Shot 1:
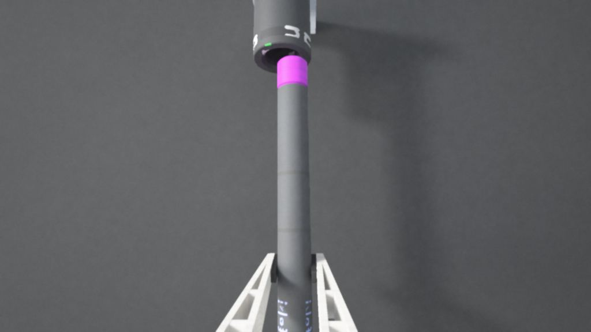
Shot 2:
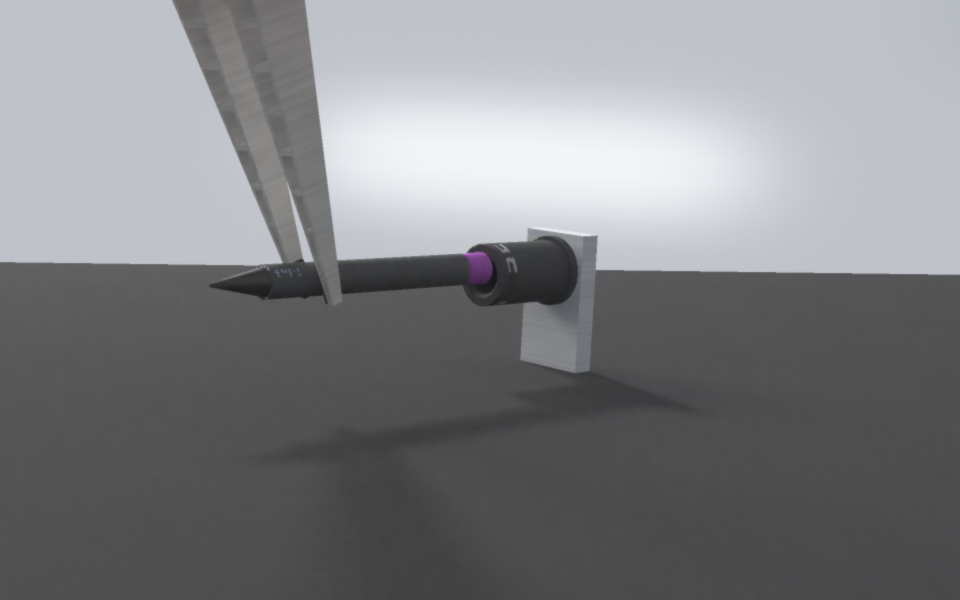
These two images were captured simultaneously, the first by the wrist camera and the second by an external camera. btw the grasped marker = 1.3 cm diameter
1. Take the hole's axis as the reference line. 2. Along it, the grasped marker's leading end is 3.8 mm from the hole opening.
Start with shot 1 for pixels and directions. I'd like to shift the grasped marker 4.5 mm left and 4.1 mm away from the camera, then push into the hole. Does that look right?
Yes. It's already straight, so go ahead.
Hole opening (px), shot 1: (282, 59)
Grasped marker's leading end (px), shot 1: (292, 62)
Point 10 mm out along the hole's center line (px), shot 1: (282, 80)
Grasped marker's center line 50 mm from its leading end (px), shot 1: (293, 173)
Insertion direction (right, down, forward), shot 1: [-0.01, -0.98, 0.20]
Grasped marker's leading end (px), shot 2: (483, 267)
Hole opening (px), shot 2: (481, 275)
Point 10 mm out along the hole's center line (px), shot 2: (463, 276)
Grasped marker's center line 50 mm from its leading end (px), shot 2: (390, 274)
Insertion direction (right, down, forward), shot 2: [0.73, -0.06, 0.68]
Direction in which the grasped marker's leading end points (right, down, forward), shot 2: [0.73, -0.06, 0.68]
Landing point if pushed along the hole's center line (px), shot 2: (489, 267)
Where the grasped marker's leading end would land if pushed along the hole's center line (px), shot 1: (292, 54)
